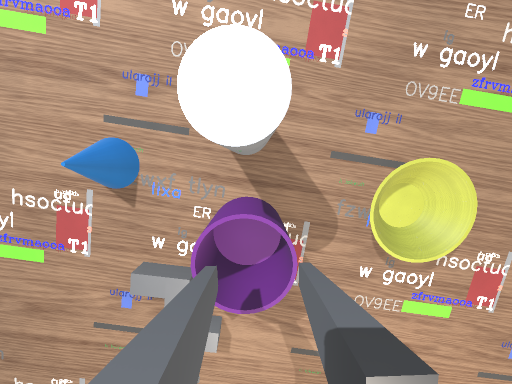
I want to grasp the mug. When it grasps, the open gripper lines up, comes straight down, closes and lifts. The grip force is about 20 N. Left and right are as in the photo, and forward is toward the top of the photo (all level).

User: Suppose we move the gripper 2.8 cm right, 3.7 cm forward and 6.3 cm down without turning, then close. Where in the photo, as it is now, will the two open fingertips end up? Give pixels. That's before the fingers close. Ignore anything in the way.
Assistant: (258, 202) and (315, 200)

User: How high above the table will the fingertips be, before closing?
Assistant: 4.6 cm

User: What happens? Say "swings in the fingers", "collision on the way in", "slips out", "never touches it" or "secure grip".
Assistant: collision on the way in

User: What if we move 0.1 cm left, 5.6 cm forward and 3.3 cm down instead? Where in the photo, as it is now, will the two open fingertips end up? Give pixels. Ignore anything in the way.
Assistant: (221, 186) and (290, 183)

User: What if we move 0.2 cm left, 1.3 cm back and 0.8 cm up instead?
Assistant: (213, 302) and (298, 299)

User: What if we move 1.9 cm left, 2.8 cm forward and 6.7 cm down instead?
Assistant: (208, 210) and (264, 208)

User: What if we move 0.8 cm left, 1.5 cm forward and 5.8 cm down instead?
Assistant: (219, 227) and (277, 225)

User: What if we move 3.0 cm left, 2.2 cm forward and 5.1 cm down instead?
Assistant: (192, 221) and (253, 219)

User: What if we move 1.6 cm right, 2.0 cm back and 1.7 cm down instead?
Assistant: (244, 288) and (315, 286)

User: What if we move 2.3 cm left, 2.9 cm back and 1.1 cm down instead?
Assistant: (190, 305) and (263, 303)

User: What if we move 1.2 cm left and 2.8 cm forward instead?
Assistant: (198, 235) and (281, 232)
